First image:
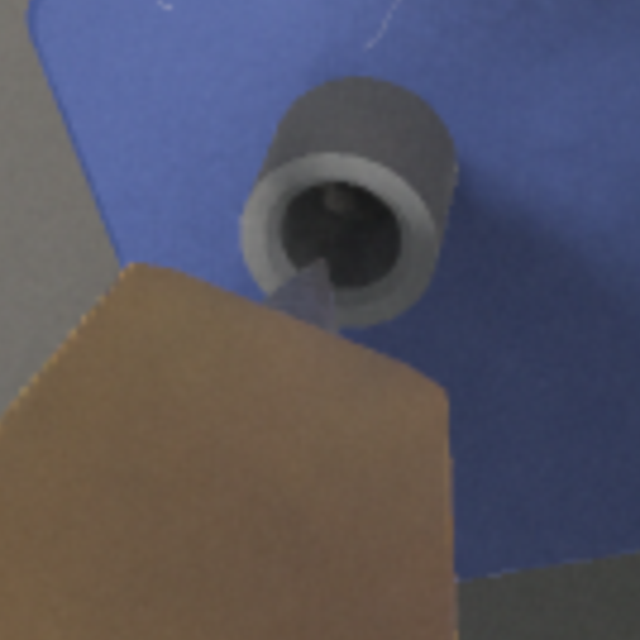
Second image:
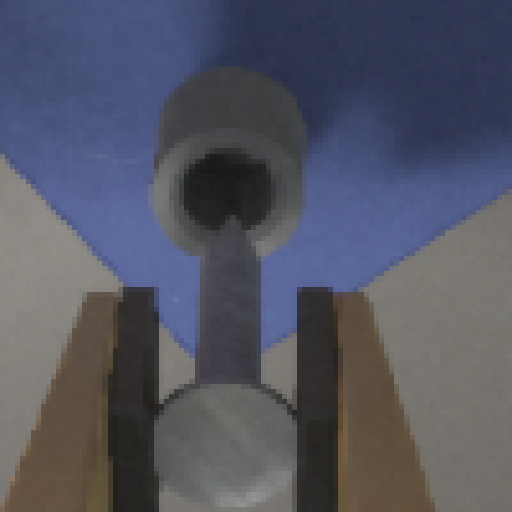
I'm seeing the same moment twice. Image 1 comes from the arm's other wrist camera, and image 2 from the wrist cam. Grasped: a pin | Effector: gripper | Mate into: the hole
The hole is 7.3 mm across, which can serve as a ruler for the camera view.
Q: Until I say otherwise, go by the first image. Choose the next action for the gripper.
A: It's lined up and straight, so push it straight in.
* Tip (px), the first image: (321, 263)
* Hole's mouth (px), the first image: (338, 242)
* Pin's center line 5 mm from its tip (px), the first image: (304, 306)
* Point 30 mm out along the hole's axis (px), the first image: (239, 550)
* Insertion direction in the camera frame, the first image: [0.07, -0.49, 0.87]
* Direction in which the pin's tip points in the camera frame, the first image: [0.10, -0.48, 0.87]
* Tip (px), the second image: (232, 219)
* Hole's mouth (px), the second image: (228, 197)
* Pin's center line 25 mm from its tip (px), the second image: (226, 416)
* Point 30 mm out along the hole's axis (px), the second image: (221, 422)
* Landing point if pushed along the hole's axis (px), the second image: (232, 203)
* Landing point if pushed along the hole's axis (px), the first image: (328, 243)
